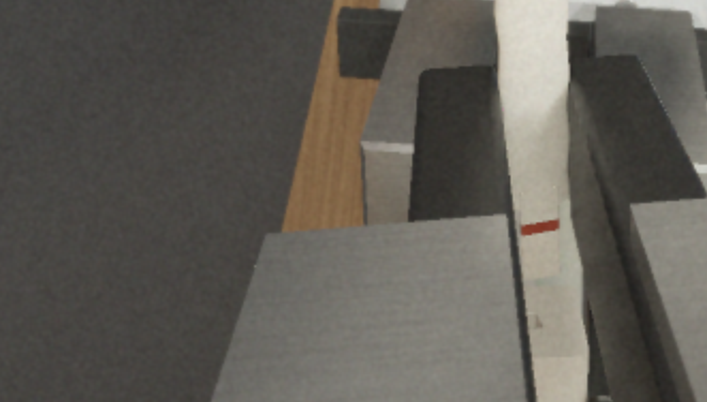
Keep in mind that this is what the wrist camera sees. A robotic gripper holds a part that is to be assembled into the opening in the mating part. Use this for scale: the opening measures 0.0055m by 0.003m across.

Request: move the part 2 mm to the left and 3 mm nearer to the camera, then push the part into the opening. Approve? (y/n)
No. Tilt the part's rear end 2.4 degrees to the right and 12.0 degrees further from the camera, pivoting on its leading end. Roll it 6.9 degrees clockwise, as seen from its rear end. Then make that move, and slide it straight in.
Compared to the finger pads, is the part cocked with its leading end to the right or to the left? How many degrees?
0.0 degrees
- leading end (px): [539, 270]
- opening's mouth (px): [521, 320]
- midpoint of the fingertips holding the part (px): [534, 146]
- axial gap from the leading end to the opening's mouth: 6 mm
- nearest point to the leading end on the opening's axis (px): [522, 284]
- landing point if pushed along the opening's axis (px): [538, 306]
